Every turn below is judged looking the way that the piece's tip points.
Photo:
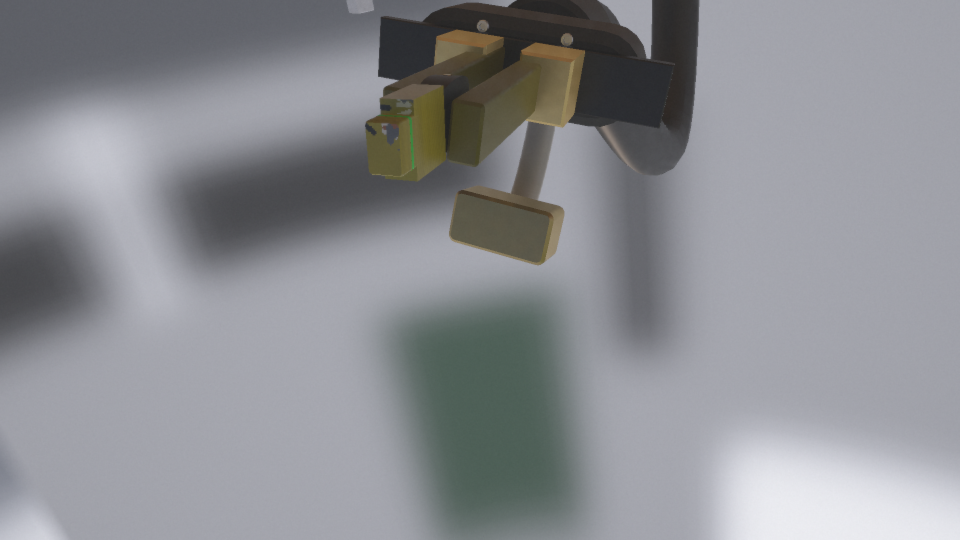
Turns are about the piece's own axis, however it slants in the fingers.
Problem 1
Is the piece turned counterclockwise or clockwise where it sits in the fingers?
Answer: Clockwise
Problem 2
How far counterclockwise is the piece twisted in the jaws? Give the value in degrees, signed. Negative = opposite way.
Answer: -7.7
